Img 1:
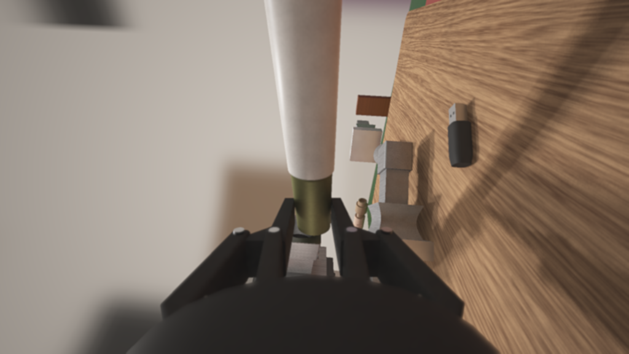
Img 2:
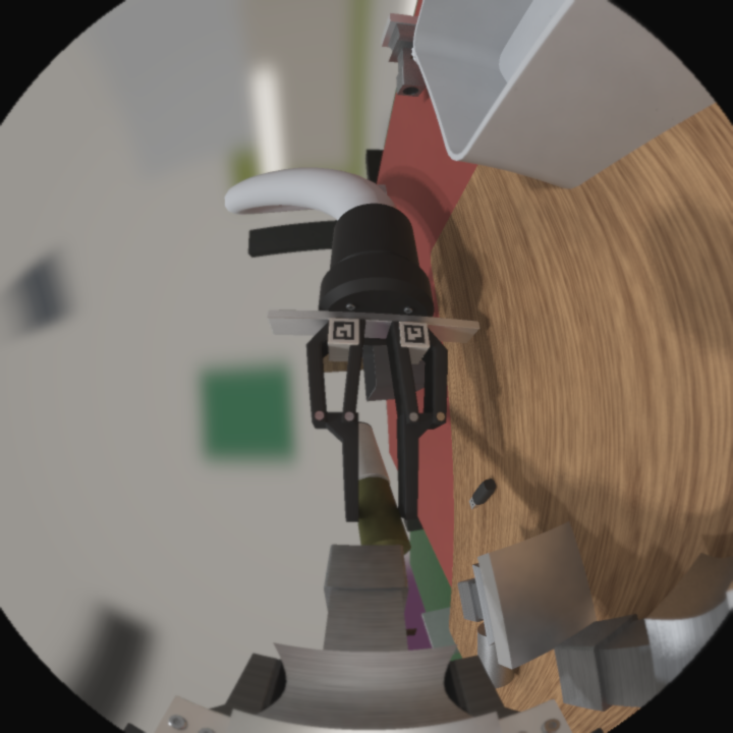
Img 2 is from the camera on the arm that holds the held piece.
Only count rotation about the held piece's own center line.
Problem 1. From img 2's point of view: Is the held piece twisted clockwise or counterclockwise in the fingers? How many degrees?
0.0°

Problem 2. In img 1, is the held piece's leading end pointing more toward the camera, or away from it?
Toward
